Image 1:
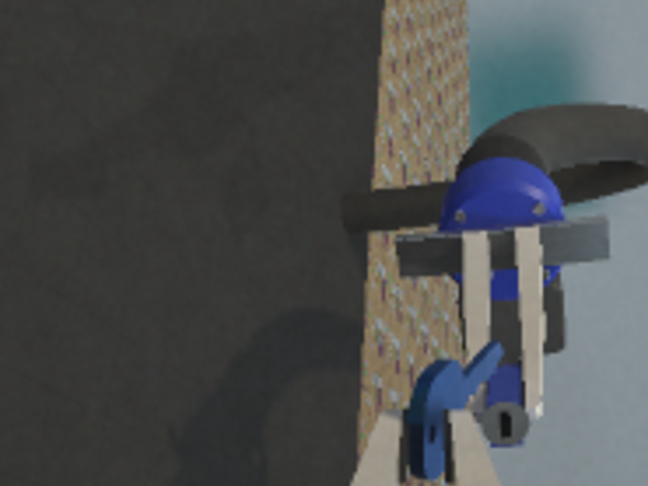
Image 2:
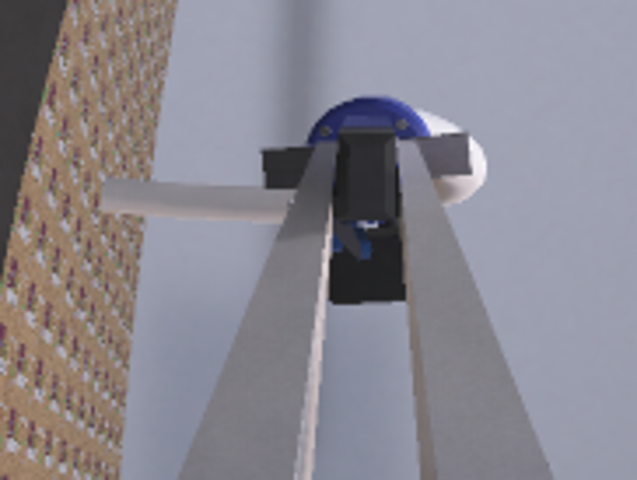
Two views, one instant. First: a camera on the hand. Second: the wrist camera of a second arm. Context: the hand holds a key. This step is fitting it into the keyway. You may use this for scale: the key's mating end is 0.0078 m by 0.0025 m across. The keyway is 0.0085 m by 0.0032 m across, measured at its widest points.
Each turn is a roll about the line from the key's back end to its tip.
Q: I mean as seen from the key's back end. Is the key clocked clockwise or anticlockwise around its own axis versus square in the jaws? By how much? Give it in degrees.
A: anticlockwise, 1°

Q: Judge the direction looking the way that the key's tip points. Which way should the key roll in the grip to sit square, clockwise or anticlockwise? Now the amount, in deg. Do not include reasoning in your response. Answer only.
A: clockwise, 1°
